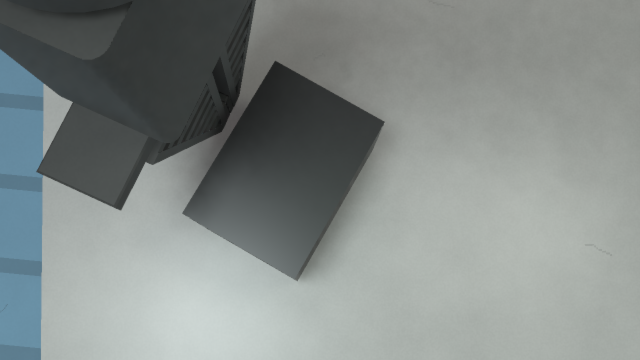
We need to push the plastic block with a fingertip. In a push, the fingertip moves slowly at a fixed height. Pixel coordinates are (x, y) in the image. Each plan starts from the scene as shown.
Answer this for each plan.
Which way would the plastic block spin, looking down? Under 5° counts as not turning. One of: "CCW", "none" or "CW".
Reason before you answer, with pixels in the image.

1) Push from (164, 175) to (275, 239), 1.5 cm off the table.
Center of mass: (287, 178)
Looking along the push, its line passes 2.0 cm right of the center of mass.
Pushing on the right turns it counterclockwise.
Answer: CCW

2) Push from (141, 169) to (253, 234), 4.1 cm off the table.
Center of mass: (287, 178)
Looking along the push, its line passes 2.3 cm right of the center of mass.
Pushing on the right turns it counterclockwise.
Answer: CCW
